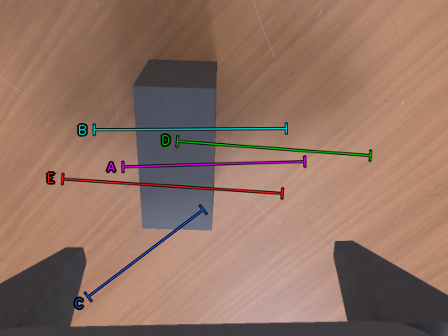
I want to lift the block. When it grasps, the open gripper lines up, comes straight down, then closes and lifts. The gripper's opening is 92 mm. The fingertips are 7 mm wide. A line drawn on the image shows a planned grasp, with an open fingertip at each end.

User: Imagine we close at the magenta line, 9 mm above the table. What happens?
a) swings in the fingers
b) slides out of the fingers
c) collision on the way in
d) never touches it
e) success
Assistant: e
